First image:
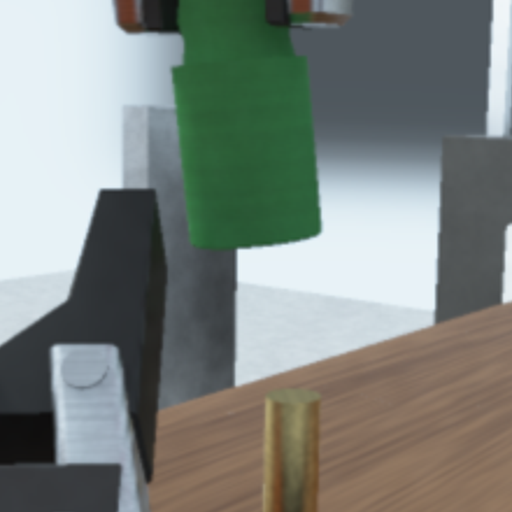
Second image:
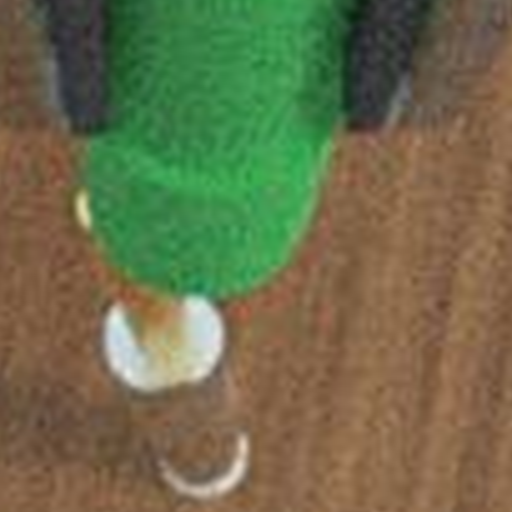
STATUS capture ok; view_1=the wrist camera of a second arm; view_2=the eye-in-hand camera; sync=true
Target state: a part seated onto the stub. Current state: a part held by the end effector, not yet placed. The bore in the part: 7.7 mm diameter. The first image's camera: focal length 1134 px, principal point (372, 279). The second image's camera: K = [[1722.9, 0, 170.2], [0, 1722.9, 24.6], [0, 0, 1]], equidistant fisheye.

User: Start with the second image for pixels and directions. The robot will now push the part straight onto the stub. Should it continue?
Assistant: No. Tilt the part's tail end 7° to the left, pivoting on its lower end. Move the part 6.5 mm to the left and 6.8 mm away from the viewer. Then slide it straight on.

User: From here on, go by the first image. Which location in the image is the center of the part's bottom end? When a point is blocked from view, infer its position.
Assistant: (257, 238)

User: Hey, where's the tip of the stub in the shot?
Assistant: (293, 395)

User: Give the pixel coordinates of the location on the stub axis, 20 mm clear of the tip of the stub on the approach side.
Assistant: (297, 241)

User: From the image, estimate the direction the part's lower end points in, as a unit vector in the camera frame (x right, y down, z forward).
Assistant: [0.08, 0.98, 0.18]

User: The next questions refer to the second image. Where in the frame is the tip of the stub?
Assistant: (118, 202)

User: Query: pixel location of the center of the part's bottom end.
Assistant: (197, 192)

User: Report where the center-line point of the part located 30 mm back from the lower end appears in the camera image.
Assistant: (222, 23)

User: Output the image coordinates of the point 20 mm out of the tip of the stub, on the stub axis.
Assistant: (94, 129)

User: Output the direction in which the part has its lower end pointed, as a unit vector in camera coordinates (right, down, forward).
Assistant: [-0.04, 0.43, 0.90]

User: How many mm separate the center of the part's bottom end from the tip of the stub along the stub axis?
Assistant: 19.3 mm

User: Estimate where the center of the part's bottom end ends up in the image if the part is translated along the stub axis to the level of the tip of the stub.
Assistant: (208, 255)

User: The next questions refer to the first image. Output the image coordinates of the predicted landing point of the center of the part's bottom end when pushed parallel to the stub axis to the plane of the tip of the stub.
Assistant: (254, 379)
